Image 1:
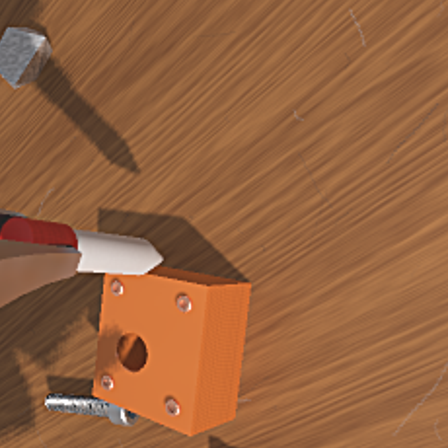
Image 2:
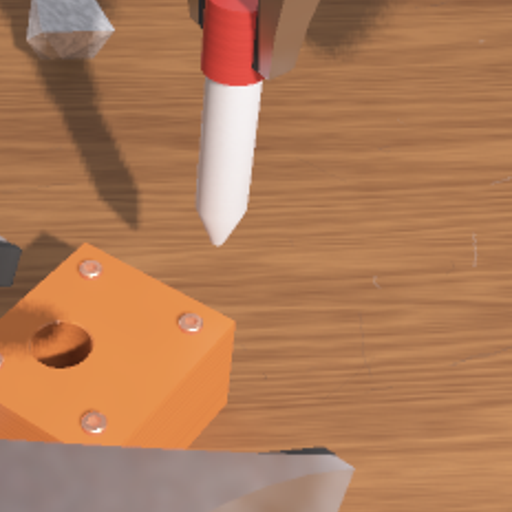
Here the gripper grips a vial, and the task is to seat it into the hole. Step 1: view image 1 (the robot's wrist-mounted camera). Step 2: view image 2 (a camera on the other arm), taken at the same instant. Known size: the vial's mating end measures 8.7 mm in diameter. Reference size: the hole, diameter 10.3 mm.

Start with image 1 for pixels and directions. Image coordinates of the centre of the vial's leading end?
(158, 258)
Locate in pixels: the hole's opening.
(131, 352)
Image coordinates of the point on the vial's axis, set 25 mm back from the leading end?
(89, 251)
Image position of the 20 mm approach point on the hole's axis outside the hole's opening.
(81, 361)
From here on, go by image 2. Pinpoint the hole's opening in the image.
(61, 343)
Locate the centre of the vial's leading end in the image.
(217, 241)
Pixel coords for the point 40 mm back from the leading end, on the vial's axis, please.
(238, 30)
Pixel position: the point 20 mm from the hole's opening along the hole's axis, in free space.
(56, 258)
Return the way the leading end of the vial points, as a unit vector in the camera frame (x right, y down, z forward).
[-0.02, 0.71, 0.70]
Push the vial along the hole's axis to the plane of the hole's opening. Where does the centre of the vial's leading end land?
(213, 282)
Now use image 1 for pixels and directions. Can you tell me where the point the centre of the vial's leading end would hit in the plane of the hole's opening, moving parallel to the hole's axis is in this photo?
(181, 258)
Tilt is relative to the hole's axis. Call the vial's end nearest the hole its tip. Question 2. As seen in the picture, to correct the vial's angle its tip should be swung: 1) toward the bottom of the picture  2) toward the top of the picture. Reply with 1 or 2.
2
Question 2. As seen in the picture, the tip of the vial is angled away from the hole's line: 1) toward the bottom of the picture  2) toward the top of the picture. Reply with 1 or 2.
1
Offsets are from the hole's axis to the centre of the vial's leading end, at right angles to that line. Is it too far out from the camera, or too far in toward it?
Too far in toward the camera, 19.8 mm.
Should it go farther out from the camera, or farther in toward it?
Farther out from the camera, 19.8 mm.
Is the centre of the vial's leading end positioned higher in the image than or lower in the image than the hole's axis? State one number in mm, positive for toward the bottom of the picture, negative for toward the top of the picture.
-22.8
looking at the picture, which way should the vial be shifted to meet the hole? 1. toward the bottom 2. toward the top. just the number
1
